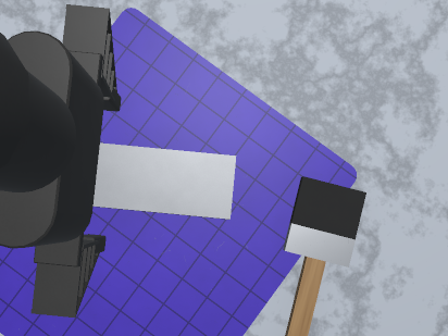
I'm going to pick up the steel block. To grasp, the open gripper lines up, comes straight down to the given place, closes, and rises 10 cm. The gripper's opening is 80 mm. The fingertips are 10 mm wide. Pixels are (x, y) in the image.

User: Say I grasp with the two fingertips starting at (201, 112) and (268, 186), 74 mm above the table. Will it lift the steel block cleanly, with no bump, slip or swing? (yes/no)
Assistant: no
